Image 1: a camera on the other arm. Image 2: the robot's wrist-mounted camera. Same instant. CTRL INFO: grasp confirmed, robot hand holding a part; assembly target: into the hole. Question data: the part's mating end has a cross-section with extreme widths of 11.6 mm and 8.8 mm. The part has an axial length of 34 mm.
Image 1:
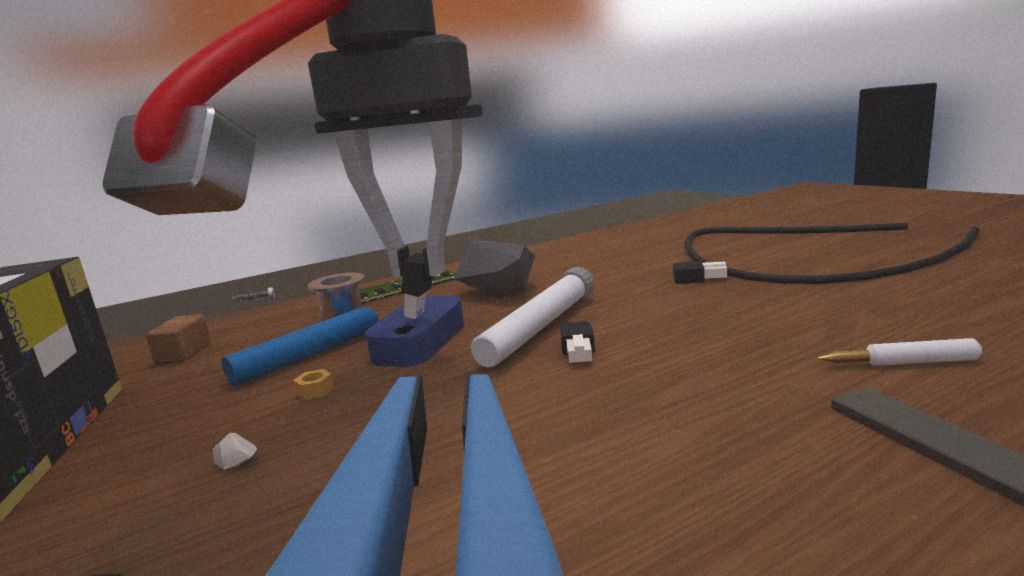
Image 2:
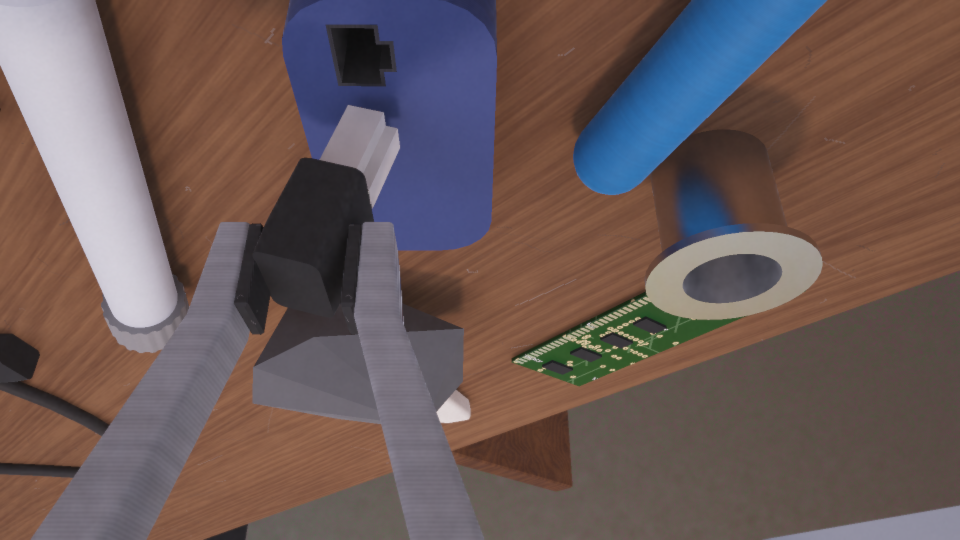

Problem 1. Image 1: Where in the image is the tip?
(414, 314)
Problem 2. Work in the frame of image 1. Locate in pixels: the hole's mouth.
(405, 329)
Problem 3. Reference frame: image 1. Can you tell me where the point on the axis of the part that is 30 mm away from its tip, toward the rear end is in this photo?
(418, 265)
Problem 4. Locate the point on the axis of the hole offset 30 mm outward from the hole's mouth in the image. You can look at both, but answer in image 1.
(396, 277)
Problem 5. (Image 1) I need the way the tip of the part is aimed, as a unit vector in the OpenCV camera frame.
[-0.15, 0.91, 0.38]
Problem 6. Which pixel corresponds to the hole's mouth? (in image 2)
(357, 56)
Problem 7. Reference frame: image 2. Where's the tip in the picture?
(370, 131)
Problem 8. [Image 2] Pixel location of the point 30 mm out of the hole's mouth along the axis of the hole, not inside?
(339, 199)
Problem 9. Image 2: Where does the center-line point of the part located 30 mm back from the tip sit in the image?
(305, 264)
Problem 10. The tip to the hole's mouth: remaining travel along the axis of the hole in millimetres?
4.0 mm
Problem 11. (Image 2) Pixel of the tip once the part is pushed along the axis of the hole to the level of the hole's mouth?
(372, 114)
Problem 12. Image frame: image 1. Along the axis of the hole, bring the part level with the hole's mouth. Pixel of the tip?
(415, 320)
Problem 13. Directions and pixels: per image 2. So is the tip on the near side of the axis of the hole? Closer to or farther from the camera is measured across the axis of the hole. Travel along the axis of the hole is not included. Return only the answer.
no
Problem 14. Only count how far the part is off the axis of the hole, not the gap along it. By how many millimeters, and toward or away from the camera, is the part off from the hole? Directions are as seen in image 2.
13.3 mm away from the camera.
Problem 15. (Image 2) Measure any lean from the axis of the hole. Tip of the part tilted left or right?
Right
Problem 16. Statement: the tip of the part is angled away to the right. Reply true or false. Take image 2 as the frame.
true
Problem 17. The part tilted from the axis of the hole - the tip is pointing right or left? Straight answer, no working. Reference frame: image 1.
left
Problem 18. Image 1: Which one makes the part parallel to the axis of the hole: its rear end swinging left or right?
left
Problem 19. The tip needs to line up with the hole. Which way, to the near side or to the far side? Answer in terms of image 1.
near side
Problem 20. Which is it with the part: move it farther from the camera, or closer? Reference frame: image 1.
Move it closer to the camera, 12.3 mm.
